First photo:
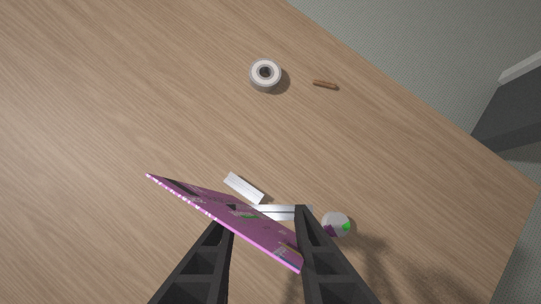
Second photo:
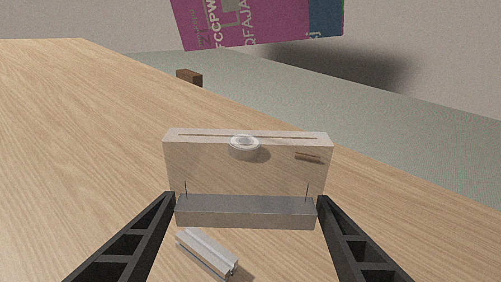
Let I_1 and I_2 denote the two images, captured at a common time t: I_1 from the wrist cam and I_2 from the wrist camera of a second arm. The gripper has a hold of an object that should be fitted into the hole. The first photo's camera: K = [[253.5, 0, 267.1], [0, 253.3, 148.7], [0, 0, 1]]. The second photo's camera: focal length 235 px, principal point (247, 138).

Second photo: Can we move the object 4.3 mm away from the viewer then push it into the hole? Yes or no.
No. Swing the object's back end 11 degrees to the right, pivoting on its leading end. Turn it 29 degrees anticlockwise, as seen from its back end. Then make that move, and slide it straight in.
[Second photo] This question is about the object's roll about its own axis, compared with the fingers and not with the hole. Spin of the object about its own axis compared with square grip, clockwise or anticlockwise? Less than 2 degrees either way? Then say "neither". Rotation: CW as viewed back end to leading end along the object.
Clockwise
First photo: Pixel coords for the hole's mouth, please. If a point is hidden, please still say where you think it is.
(269, 212)
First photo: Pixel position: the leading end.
(269, 218)
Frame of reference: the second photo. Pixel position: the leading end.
(249, 44)
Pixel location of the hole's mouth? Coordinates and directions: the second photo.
(247, 136)
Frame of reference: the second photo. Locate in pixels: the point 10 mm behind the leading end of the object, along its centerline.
(243, 7)
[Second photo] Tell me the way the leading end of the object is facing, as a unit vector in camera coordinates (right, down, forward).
[0.17, 0.86, 0.48]
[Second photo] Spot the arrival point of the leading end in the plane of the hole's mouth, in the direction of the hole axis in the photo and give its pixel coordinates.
(246, 141)
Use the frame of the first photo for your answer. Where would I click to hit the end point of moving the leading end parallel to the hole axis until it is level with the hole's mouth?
(268, 218)
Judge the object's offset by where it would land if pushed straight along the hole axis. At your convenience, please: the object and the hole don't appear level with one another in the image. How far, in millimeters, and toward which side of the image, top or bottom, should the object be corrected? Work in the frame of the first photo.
Toward the top, 4.3 mm
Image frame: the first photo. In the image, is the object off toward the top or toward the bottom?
Bottom
